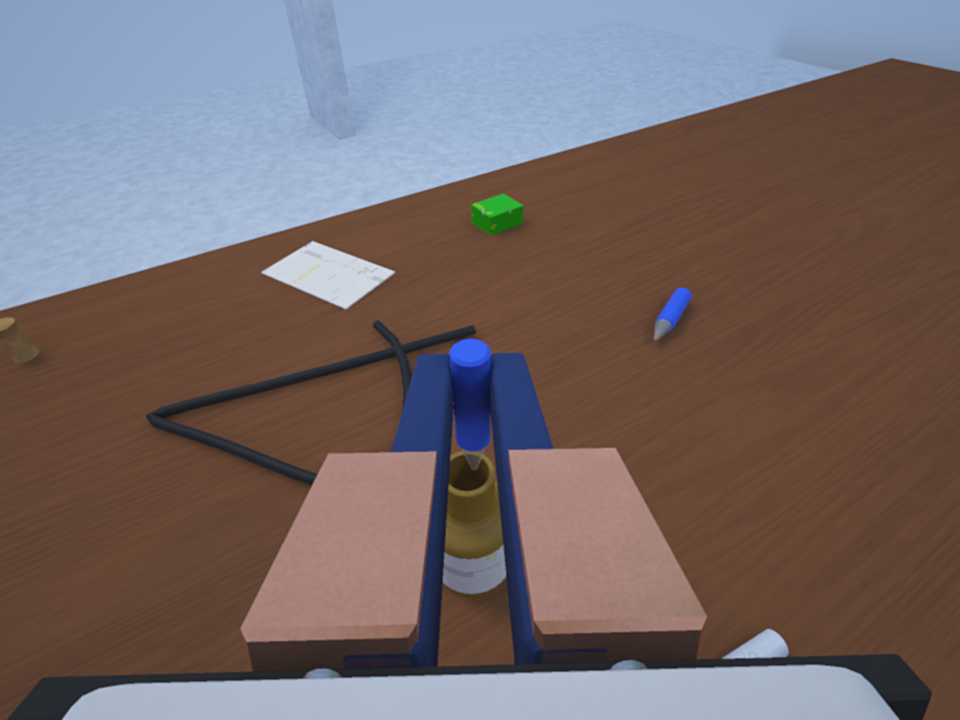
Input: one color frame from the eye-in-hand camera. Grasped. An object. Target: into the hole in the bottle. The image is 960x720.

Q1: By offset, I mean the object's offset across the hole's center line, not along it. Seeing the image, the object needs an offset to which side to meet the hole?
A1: The left
